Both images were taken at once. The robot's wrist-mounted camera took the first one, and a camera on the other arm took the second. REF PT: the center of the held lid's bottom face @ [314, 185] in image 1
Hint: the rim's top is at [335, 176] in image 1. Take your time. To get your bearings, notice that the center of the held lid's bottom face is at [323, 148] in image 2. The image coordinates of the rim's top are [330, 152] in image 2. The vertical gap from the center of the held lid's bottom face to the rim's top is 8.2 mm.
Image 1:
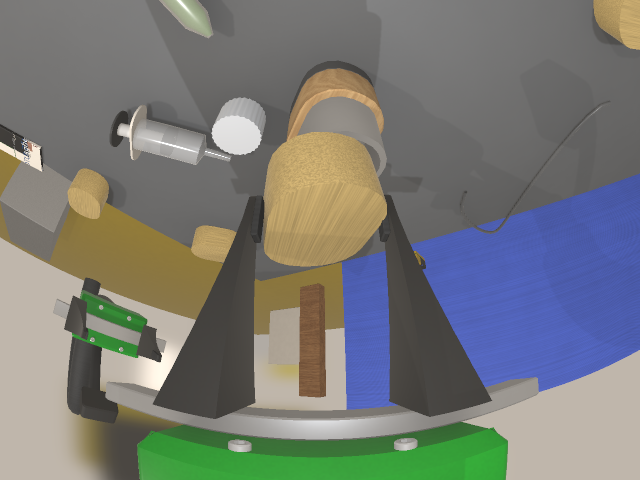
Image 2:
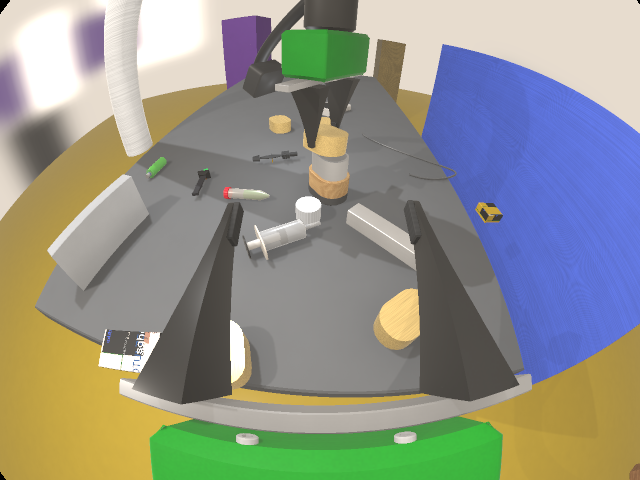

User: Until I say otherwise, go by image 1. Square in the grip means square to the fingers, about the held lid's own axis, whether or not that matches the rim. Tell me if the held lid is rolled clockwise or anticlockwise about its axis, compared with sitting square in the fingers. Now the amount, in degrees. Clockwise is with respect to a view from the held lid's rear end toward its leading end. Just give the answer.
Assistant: 15 degrees clockwise

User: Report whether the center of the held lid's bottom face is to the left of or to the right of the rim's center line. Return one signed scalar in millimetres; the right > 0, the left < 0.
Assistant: -8.5

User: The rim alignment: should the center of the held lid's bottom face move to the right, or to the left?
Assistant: right

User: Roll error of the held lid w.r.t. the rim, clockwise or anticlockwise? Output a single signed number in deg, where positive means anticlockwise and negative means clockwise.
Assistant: 8

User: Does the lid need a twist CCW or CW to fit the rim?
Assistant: It needs an 8° twist CW.

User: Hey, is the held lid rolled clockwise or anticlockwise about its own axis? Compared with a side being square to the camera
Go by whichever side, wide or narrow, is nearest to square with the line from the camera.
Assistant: clockwise

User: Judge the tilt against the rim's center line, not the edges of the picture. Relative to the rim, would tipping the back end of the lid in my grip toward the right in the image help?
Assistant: No

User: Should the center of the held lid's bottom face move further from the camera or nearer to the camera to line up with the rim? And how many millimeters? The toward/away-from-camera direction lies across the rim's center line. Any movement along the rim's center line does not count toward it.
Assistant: 4.1 mm further
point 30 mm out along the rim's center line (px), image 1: [339, 240]
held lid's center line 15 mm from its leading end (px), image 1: [319, 217]
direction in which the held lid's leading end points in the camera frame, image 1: [-0.12, -0.87, 0.48]
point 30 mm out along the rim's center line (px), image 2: [332, 129]
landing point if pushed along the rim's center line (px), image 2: [323, 154]
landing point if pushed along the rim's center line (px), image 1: [314, 170]

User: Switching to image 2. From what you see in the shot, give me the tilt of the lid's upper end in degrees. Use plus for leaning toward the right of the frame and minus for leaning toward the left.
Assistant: 3°

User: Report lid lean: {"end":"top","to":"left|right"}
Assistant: {"end":"top","to":"right"}

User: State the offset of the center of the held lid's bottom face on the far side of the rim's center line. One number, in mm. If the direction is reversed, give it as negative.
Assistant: -5.4

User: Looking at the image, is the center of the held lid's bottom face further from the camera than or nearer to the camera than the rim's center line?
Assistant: nearer
